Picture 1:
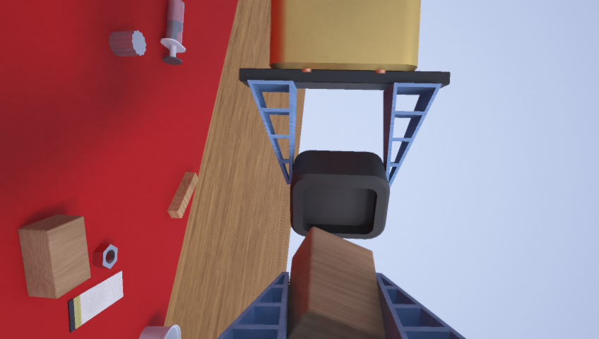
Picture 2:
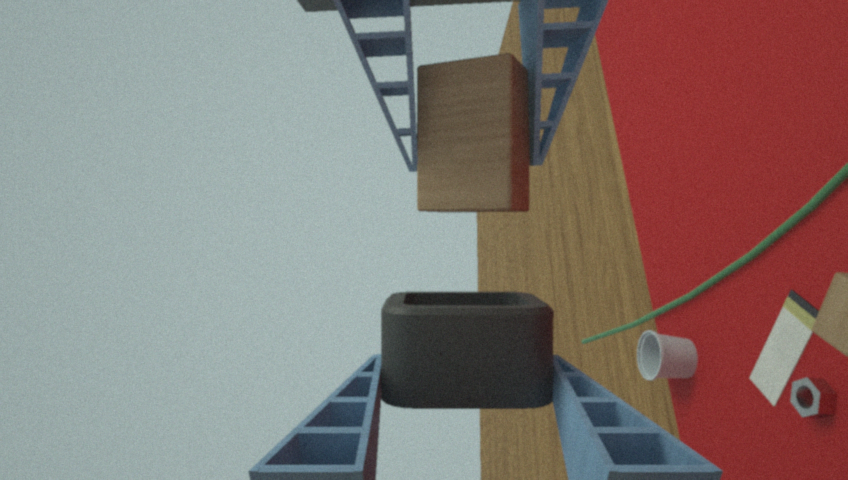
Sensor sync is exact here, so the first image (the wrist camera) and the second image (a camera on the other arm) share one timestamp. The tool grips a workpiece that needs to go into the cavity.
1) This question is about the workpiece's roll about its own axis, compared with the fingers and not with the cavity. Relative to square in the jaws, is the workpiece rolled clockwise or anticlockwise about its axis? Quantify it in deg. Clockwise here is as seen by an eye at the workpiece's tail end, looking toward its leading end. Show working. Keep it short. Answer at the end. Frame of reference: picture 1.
Across its leading end, its midline runs from (302, 242) to (360, 266)
Square in the fingers, that would run from (299, 253) to (364, 256)
So it's rolled about 25° clockwise
Final answer: clockwise, 25°
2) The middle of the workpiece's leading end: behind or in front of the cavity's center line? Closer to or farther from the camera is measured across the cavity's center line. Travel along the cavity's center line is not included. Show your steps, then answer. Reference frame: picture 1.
Picture 1: leading end at (331, 254), cavity at (338, 211)
Picture 2: leading end at (474, 211), cavity at (463, 298)
Let g be the gap along the axis, d the offset away from picture 1's camera, and s the offset to the right in picture 1
s ≈ -3.6 mm
In picture 1 it looks 17.9 mm out along the axis: 0.59 g + 0.81 d + 0.01 s = 17.9
In picture 2 it looks 25.2 mm out along the axis: 0.99 g + 0.14 d - 0.02 s = 25.2
Solving: g = 24.8 mm, d = 4.1 mm
Final answer: behind
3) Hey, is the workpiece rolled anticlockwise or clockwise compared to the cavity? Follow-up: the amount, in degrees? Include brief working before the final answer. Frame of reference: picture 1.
Across its leading end, its midline runs from (302, 242) to (360, 266)
Matched to the cavity, that would run from (299, 253) to (364, 256)
So it's rolled about 25° clockwise
Final answer: clockwise, 25°
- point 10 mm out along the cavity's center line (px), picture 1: (339, 224)
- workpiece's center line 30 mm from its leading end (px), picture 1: (332, 313)
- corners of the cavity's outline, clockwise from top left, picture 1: (302, 186), (378, 189), (372, 234), (302, 232)
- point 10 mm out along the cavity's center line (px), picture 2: (463, 263)
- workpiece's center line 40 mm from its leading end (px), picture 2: (474, 73)
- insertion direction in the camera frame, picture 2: [0.00, 1.00, 0.03]
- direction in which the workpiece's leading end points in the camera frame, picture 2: [0.00, 1.00, 0.03]
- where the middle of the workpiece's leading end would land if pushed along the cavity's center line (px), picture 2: (473, 296)
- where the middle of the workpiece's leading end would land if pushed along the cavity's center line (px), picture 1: (331, 218)
